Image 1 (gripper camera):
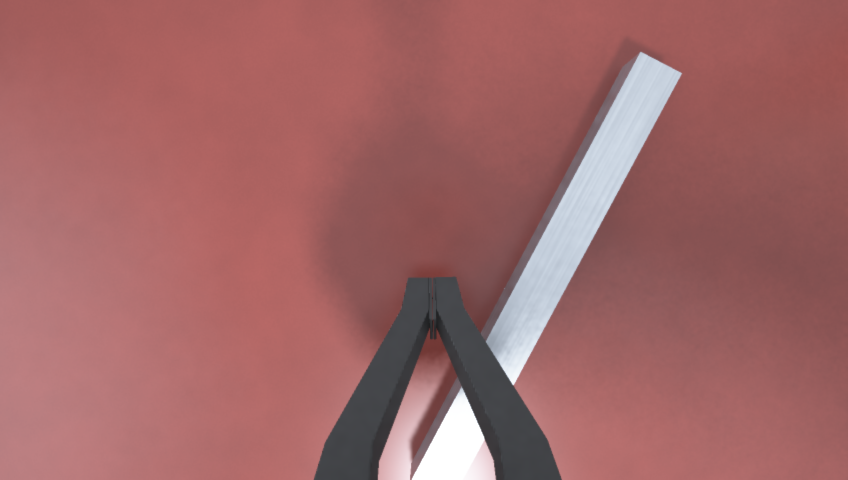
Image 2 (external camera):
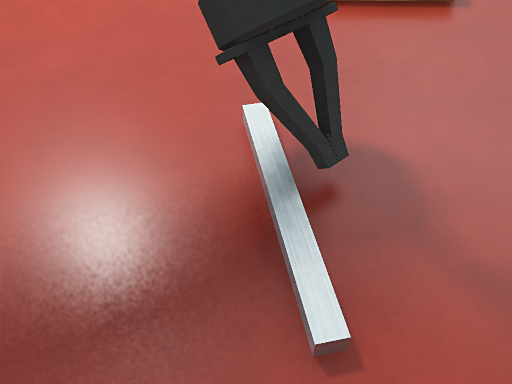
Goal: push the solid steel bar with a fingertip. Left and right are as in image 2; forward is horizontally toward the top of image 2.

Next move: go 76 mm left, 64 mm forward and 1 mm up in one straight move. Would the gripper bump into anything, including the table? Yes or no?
Yes
